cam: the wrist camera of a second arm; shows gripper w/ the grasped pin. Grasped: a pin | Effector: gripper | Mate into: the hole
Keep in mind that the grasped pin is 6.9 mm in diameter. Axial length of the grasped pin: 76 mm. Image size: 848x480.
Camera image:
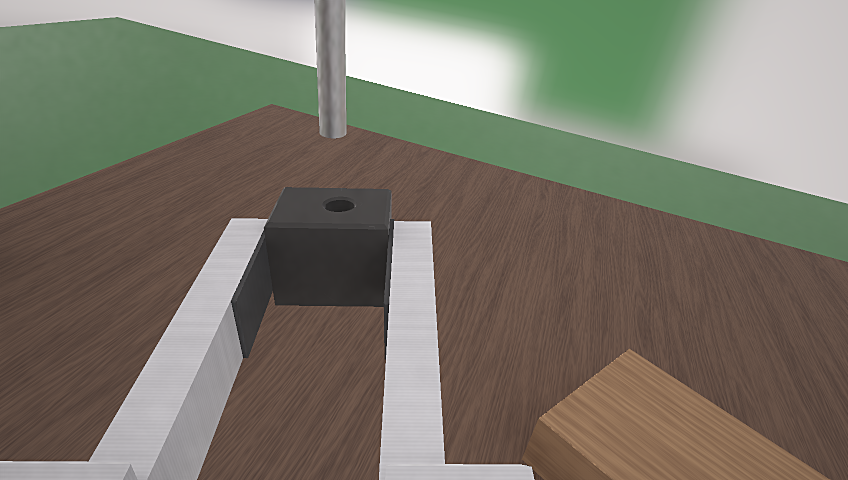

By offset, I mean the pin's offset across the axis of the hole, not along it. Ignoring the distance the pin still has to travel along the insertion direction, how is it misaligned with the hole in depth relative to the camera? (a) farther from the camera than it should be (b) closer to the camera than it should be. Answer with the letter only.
a

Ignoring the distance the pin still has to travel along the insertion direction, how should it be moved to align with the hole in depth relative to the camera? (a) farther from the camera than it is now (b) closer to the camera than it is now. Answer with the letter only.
b

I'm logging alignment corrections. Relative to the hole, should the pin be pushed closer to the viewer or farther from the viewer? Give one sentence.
It should be pushed closer to the viewer.

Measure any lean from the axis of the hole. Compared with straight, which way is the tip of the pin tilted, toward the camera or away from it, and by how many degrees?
Away from the camera, 4.7°

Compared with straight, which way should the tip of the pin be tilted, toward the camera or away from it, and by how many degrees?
Toward the camera, 4.7°

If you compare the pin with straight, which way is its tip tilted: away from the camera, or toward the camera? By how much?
Away from the camera, 4.7 degrees

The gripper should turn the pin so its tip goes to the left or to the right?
So the tip goes to the right.
